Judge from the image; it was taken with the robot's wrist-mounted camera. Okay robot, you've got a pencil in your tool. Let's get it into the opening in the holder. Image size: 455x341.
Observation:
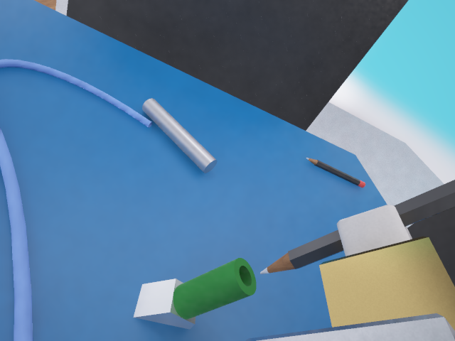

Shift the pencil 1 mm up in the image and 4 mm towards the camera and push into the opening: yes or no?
No. That move goes the wrong way. Shift the pencil 1 mm up in the image and 4 mm away from the camera. Then push it straight in.
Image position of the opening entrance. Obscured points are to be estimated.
(245, 275)
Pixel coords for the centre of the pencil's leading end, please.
(260, 273)
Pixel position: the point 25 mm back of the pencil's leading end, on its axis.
(315, 250)
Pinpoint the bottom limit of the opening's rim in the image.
(249, 286)
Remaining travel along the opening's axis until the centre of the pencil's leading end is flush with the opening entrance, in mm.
9 mm
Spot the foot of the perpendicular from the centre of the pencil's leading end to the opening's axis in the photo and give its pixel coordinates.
(263, 268)
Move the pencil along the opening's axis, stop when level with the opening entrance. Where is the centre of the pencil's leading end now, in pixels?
(242, 280)
